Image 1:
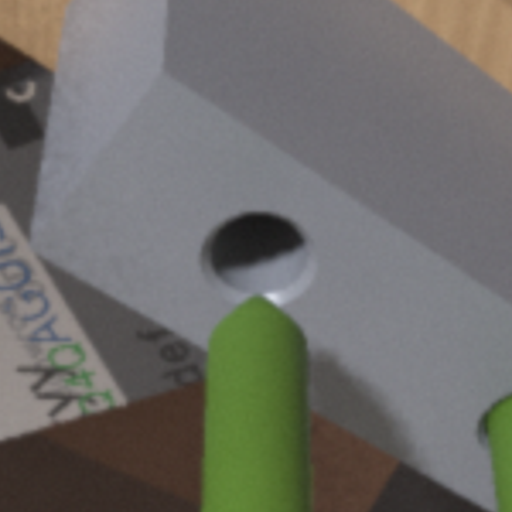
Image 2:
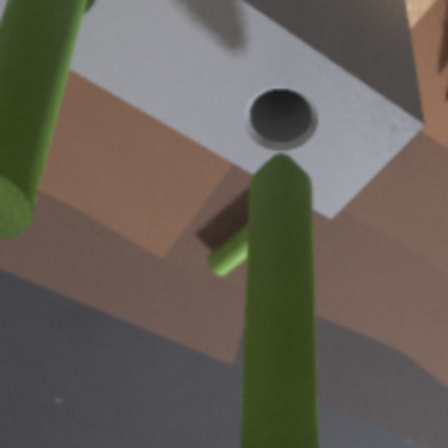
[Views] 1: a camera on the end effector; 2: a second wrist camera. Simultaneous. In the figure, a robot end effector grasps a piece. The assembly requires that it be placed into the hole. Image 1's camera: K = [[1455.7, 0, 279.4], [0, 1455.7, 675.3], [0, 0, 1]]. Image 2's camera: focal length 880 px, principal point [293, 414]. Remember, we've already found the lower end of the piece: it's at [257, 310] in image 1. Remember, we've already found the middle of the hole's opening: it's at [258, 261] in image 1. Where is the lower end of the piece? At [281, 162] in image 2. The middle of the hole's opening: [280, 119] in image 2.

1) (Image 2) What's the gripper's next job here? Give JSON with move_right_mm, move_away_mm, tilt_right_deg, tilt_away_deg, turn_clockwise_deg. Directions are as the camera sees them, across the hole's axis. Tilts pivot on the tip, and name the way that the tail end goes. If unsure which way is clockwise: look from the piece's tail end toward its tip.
{"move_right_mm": -0.1, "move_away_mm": -1.1, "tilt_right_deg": 0, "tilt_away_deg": -1, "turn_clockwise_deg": 0}
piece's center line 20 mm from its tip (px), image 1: [257, 469]
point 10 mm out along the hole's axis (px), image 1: [258, 333]
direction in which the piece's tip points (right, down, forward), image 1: [-0.01, -0.79, 0.61]
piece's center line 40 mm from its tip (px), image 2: [279, 390]
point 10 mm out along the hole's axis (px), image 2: [280, 163]
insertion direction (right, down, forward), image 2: [-0.01, -0.81, 0.59]
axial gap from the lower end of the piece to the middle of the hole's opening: 8.3 mm
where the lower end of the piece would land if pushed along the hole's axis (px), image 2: [281, 126]
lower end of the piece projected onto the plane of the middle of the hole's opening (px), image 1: [258, 251]
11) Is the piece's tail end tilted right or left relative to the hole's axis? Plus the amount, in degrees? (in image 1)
0°
